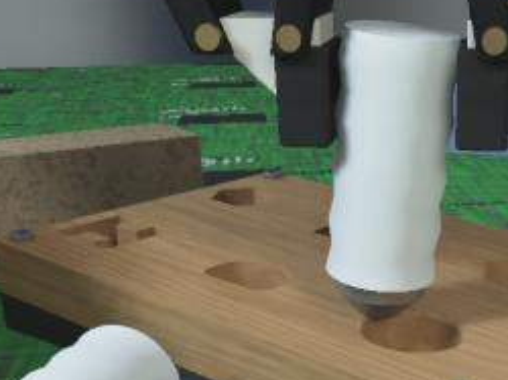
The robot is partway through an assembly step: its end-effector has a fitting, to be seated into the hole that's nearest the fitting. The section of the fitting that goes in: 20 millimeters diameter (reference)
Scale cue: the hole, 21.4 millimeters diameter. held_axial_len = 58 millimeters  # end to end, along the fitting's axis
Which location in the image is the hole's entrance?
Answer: (413, 330)
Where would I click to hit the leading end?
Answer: (377, 311)
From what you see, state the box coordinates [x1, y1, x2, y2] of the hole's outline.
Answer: [364, 312, 462, 350]
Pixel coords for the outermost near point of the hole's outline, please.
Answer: (414, 350)
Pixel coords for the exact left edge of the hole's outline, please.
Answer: (364, 328)
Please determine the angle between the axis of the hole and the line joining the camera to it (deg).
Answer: 67
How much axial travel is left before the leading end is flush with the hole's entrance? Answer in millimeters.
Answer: 1 mm
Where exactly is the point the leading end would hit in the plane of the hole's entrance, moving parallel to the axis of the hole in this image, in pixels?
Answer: (377, 315)
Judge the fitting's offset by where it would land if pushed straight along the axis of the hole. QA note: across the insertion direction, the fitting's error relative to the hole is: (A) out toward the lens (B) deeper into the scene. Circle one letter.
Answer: B
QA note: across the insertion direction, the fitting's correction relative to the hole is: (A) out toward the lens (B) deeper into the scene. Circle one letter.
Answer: A
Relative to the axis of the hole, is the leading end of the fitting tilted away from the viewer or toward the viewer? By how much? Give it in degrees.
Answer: 2° away
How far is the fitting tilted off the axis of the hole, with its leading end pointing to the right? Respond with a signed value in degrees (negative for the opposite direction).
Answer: -3
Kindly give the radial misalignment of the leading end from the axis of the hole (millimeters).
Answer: 11
